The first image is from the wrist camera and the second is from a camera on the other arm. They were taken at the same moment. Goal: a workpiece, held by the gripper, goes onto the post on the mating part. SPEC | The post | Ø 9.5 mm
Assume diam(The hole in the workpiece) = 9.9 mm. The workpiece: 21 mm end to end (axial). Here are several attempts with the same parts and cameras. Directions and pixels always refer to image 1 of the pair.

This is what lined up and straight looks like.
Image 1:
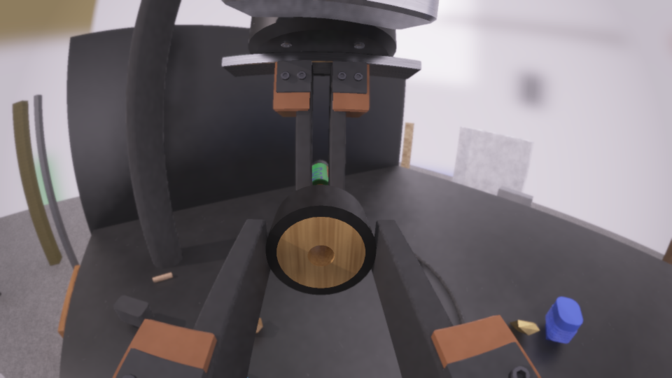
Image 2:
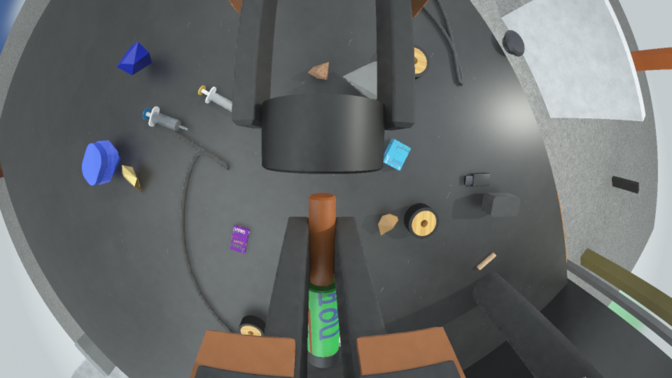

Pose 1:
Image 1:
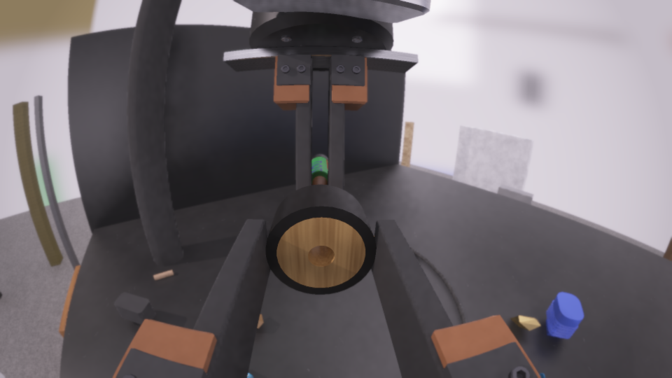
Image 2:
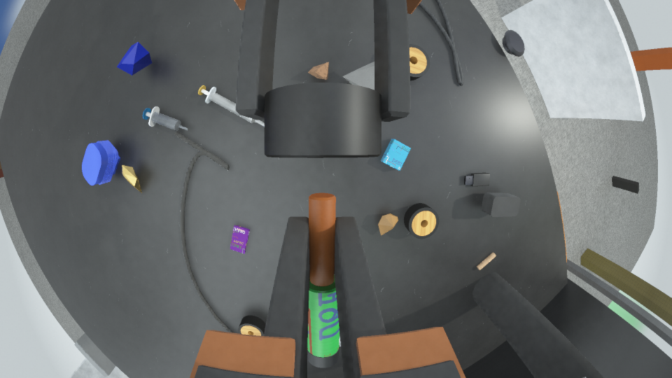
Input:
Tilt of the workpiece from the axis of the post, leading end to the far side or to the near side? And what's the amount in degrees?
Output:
0.9 degrees to the near side
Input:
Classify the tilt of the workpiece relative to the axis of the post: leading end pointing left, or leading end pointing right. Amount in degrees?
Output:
0.8 degrees left
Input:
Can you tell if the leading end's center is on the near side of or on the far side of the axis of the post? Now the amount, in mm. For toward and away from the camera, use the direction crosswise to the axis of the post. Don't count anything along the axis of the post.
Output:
3.7 mm to the far side
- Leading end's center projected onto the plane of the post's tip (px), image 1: (319, 213)
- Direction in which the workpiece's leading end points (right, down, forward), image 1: [-0.08, -0.37, 0.93]

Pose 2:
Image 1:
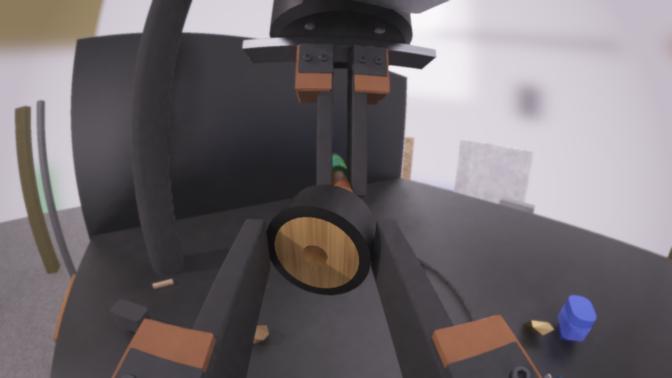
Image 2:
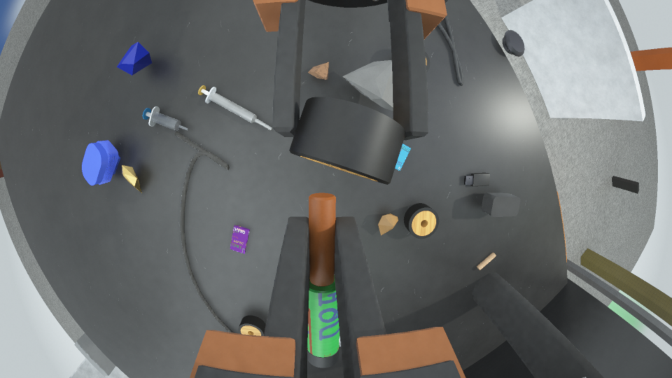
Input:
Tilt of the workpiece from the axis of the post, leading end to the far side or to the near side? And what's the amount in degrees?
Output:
2.3 degrees to the near side
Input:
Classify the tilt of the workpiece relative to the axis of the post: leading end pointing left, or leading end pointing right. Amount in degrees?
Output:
18.2 degrees right
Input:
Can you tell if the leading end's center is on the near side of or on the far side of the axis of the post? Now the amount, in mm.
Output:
9.9 mm to the far side
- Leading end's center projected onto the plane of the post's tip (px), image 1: (328, 220)
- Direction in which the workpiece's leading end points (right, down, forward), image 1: [0.24, -0.37, 0.90]

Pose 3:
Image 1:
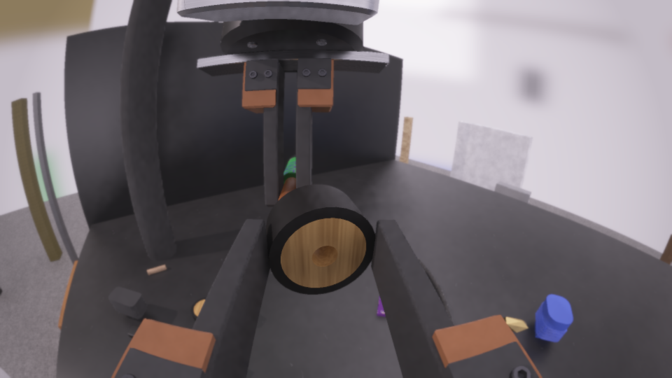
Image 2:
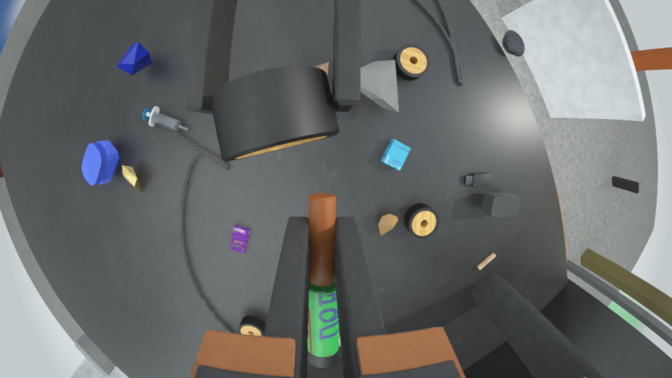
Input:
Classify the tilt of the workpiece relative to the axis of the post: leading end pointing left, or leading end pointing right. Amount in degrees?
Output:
13.5 degrees left
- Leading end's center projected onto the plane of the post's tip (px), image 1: (313, 209)
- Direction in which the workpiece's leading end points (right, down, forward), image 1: [-0.29, -0.39, 0.87]

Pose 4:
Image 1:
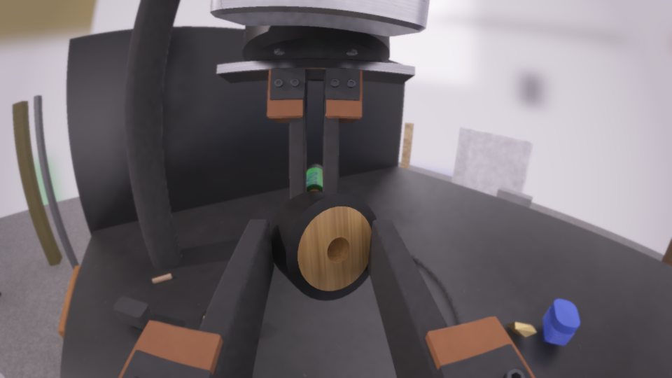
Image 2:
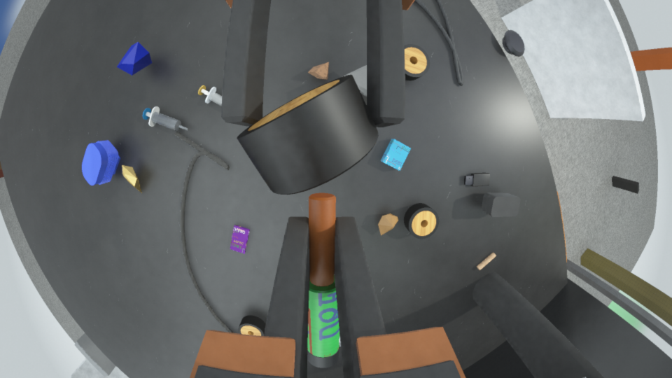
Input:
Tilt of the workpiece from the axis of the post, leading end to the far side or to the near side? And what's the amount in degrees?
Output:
18.5 degrees to the far side
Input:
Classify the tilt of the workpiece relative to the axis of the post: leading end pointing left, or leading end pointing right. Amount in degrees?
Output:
27.2 degrees left
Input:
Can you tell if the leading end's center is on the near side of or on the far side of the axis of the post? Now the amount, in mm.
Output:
0.0 mm
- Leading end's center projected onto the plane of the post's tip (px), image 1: (313, 223)
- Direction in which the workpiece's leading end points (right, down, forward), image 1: [-0.53, -0.06, 0.85]
